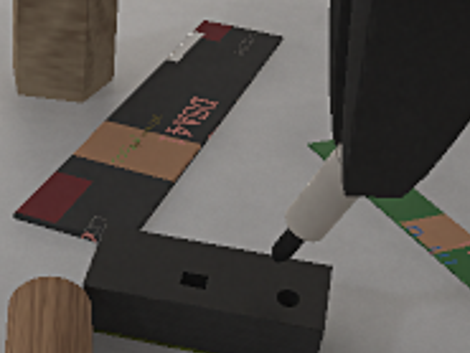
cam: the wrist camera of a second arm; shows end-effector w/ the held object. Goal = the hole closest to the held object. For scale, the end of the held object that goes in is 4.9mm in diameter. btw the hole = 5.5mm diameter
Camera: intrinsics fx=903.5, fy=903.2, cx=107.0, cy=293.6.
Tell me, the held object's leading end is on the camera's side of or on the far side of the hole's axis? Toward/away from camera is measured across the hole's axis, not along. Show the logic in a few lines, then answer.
Leading end at (276, 258), hole at (288, 298)
Gap along the axis ≈ 9.6 mm
Pushed straight in, it lands at (270, 286)
Its miss has a component of 8.0 px away from the camera
Scale that way ≈ 3.1 px/mm
Offset = 8.0 / 3.1 = 2.6 mm
So: Far side
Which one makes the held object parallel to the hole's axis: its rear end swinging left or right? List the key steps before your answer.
Leading end at (276, 258)
20 mm back along its center line: (321, 204)
If it were straight, that would be at (290, 192)
The difference has a component of 32.8 px right
At about 4.79 px/mm, that's 32.8 / 4.79 = 6.8 mm
Its rear end leans asin(6.8 / 20) = 20° that way, so its leading end points left
So: Left
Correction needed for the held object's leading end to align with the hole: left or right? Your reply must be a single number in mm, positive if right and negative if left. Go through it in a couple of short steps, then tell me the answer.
Leading end at (276, 258), hole at (288, 298)
Gap along the axis ≈ 9.6 mm
Pushed straight in, it lands at (270, 286)
Its miss has a component of 19.8 px left
Scale that way ≈ 4.31 px/mm
Offset = 19.8 / 4.31 = 4.6 mm
So: 4.6
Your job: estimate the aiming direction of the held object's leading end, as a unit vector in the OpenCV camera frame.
[-0.33, 0.54, 0.78]
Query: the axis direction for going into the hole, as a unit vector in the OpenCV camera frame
[-0.01, 0.67, 0.75]
